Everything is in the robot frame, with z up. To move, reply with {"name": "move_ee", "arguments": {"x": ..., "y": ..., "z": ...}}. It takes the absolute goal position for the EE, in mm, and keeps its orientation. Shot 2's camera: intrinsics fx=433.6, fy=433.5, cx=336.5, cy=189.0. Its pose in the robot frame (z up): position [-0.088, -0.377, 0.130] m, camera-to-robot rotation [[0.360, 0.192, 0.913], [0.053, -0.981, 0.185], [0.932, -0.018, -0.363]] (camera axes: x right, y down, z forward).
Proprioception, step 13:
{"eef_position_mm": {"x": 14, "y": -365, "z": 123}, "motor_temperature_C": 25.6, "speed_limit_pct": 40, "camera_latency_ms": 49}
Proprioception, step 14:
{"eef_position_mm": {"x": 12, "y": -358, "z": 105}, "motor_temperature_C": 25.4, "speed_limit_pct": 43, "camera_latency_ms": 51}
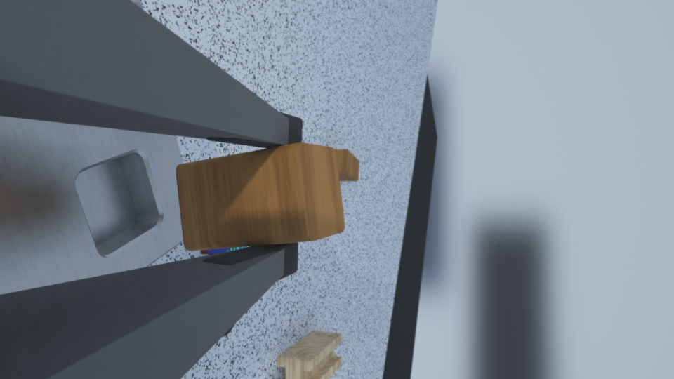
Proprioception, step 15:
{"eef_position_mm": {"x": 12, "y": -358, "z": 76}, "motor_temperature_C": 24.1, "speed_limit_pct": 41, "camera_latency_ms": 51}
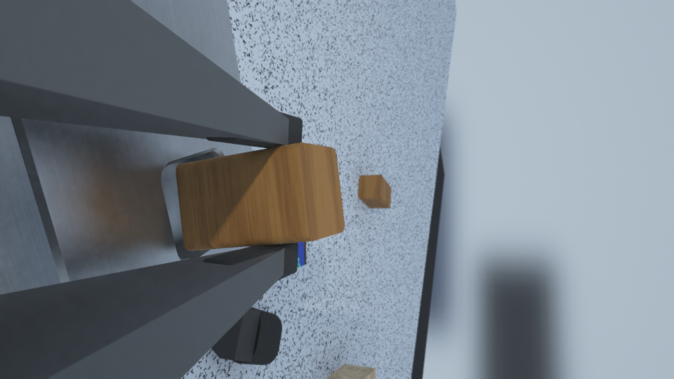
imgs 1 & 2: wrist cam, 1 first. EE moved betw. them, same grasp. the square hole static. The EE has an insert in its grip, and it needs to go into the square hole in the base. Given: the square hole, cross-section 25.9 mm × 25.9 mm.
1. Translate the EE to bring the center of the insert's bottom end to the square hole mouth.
{"name": "move_ee", "arguments": {"x": 13, "y": -357, "z": 73}}
